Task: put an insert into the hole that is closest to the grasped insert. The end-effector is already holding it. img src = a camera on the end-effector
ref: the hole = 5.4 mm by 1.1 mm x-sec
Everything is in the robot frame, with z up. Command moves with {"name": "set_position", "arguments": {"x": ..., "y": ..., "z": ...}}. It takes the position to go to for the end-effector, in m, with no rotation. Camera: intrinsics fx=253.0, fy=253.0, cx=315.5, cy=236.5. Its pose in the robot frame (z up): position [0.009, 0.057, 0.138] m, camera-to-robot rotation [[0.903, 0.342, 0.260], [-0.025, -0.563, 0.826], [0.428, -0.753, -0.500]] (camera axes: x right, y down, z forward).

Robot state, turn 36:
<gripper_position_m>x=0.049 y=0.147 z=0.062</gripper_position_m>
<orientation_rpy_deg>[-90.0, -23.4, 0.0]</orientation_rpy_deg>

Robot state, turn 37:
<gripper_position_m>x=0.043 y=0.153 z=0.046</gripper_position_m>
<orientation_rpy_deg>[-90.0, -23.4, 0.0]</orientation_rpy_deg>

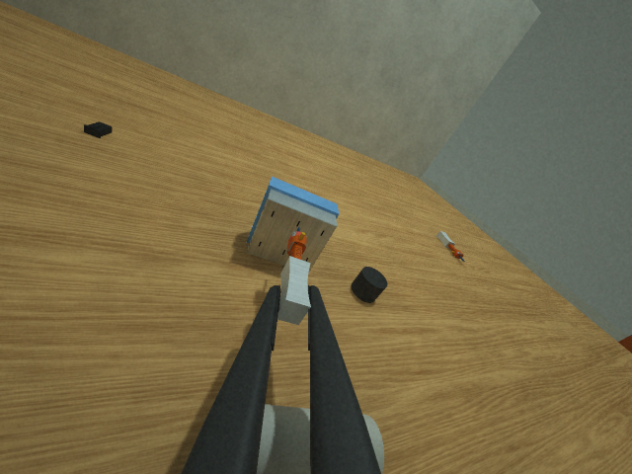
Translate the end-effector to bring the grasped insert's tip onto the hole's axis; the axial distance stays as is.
{"name": "set_position", "arguments": {"x": 0.043, "y": 0.153, "z": 0.046}}
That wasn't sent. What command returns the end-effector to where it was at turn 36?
{"name": "set_position", "arguments": {"x": 0.049, "y": 0.147, "z": 0.062}}
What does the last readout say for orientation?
[-90.0, -23.4, 0.0]
